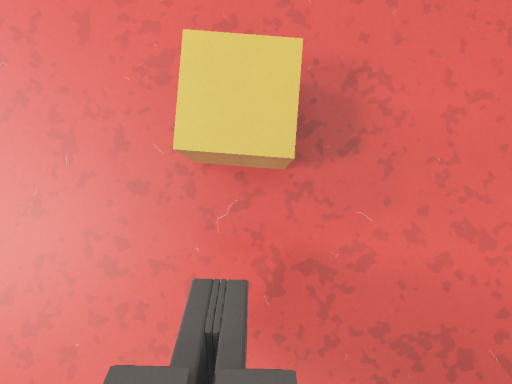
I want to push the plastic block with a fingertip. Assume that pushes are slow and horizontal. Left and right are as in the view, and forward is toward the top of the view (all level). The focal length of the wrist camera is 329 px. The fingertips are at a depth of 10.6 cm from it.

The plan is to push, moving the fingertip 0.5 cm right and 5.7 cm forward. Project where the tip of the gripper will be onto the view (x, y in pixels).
[235, 130]

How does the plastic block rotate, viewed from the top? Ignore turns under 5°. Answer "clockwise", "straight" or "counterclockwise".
straight
